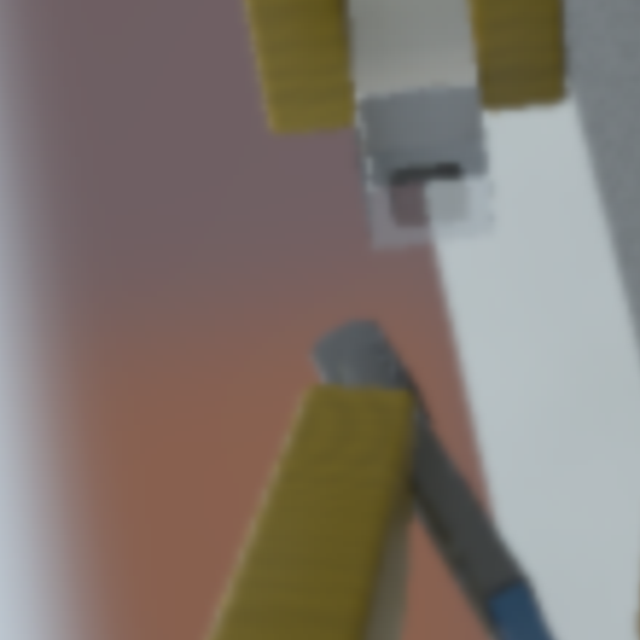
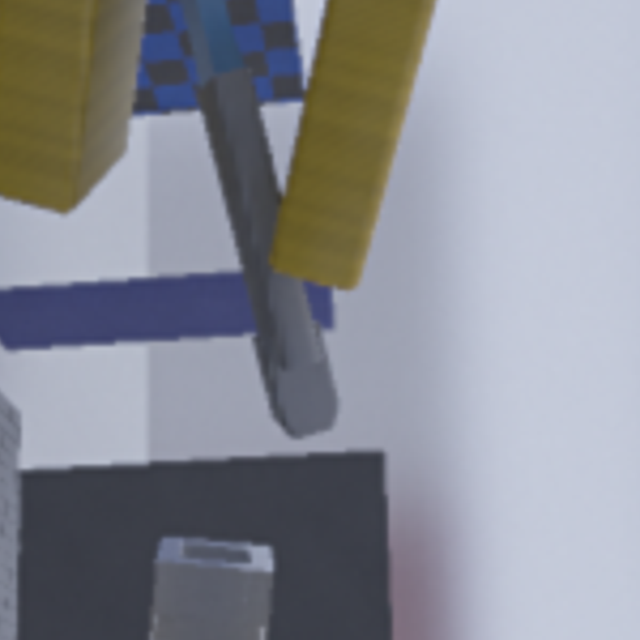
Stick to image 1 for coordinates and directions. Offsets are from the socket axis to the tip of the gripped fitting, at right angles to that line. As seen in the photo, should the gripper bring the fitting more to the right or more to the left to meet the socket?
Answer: It should bring it more to the right.
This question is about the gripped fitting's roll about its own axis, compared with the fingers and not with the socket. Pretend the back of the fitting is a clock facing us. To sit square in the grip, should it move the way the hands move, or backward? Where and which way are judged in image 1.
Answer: It should move the way the hands move, 17°.
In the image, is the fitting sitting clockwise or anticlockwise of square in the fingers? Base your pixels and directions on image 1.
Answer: anticlockwise
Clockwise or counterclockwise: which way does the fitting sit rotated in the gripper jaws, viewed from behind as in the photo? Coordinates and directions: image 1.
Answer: Counterclockwise
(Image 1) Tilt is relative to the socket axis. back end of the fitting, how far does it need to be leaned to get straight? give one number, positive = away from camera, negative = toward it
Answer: +4°
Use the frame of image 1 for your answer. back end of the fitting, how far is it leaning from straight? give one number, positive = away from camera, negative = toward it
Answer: -4°
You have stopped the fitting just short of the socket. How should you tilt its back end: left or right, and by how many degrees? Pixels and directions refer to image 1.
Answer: Left, 21°
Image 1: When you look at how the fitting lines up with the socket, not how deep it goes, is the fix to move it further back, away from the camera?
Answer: No
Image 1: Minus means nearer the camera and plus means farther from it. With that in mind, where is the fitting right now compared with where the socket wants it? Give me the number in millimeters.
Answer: +5 mm
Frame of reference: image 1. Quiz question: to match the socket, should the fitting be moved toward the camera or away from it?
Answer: Toward it
